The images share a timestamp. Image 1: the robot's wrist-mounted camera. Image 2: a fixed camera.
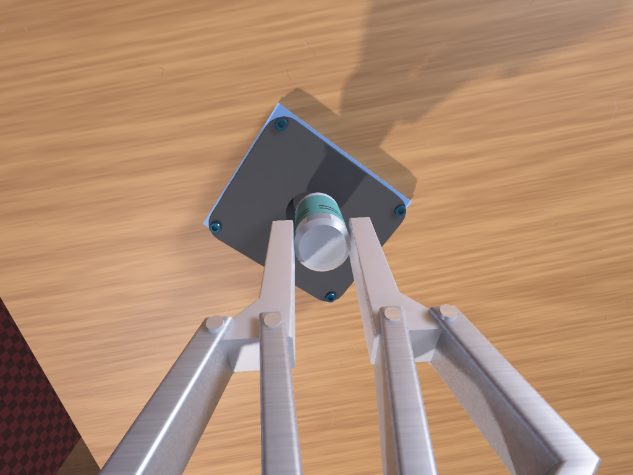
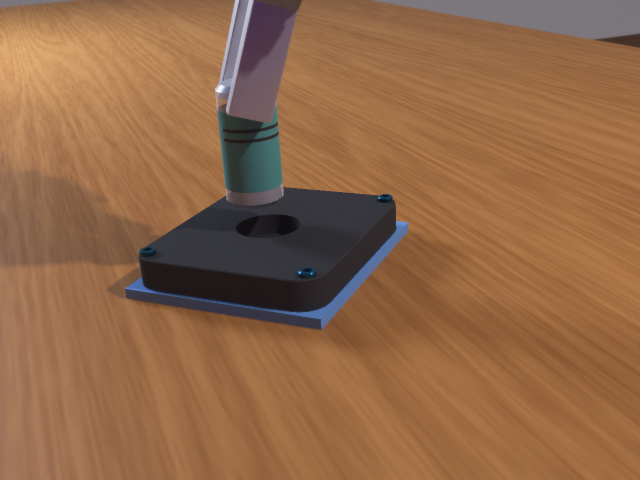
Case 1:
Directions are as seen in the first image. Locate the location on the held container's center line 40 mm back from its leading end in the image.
(321, 241)
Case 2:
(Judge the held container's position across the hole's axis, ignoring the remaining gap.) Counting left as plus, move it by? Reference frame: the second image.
-4.0 mm
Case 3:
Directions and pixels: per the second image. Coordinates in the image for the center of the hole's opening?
(268, 225)
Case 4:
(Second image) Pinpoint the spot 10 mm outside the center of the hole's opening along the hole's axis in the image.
(266, 201)
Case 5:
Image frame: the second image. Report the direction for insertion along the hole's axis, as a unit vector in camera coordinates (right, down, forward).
[0.06, 0.92, 0.38]
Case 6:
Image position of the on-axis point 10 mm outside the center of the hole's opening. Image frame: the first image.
(309, 220)
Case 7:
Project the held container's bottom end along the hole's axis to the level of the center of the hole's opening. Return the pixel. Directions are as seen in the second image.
(257, 223)
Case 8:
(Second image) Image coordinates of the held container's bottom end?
(255, 200)
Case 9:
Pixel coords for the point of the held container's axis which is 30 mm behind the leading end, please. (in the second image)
(248, 124)
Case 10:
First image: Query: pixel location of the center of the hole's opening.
(309, 214)
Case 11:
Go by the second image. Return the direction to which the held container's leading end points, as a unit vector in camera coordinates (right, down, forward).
[0.06, 0.92, 0.38]
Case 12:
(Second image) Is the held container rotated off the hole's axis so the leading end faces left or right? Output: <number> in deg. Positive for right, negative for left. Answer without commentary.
0
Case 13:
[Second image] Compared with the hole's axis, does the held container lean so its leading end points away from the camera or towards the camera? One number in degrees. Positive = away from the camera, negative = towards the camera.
0
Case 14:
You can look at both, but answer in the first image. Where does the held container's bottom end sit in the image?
(317, 213)
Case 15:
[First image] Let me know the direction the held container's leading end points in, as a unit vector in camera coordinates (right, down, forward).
[-0.04, -0.35, 0.94]
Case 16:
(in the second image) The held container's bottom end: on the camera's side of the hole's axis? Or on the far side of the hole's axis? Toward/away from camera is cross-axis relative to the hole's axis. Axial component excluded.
Far side
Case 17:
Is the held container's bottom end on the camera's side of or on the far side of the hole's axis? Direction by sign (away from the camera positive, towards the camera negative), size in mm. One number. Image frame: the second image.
3.6
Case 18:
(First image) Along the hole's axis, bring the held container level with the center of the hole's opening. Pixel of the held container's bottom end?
(316, 208)
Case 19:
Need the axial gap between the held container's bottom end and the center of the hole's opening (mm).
9.4 mm
